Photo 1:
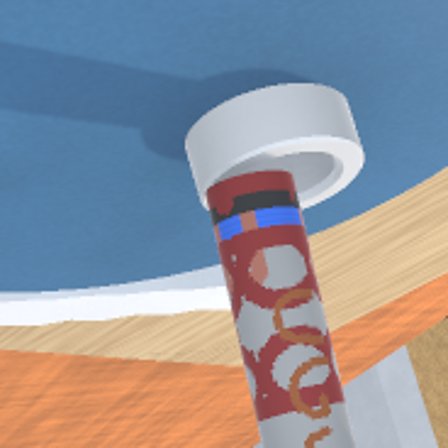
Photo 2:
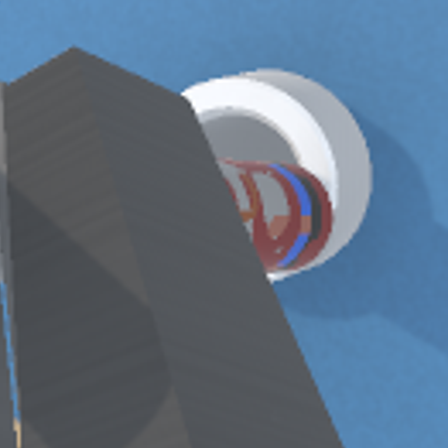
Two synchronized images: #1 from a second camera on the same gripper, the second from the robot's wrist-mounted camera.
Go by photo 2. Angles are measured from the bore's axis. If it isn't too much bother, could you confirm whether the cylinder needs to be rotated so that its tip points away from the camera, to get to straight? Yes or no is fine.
No
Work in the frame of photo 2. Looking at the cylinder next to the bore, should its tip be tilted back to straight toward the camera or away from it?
Its tip should be tilted back toward the camera.
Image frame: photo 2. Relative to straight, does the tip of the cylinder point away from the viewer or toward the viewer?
away
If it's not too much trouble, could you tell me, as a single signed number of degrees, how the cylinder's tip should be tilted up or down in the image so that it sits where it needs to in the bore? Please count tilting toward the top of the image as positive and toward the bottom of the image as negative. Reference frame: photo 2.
+9°
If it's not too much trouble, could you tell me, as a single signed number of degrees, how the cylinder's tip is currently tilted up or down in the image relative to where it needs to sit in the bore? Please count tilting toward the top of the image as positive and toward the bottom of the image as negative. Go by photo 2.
-9°
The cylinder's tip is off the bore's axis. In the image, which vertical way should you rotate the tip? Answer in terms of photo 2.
Up
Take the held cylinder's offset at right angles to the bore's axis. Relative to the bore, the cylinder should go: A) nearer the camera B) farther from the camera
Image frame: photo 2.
B
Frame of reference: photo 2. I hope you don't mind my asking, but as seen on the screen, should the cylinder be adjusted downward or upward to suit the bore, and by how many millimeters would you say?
Upward, 4.0 mm
